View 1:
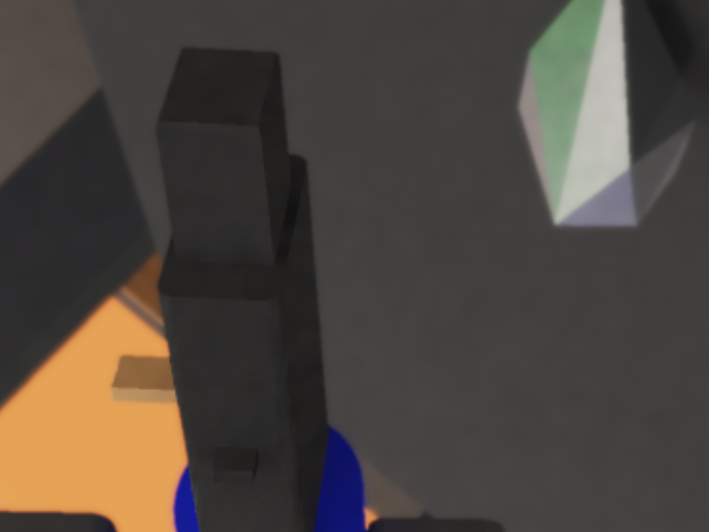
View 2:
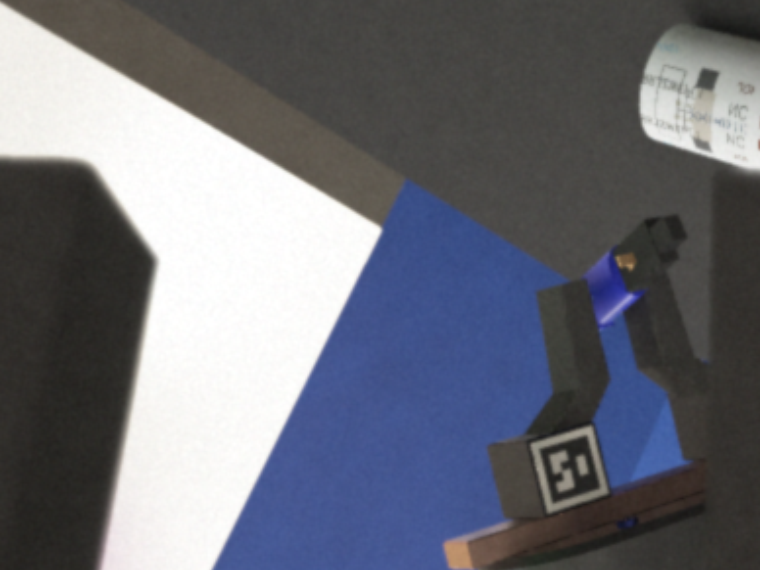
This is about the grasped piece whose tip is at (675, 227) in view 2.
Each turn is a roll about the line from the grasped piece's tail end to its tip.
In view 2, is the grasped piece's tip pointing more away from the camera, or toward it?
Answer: toward
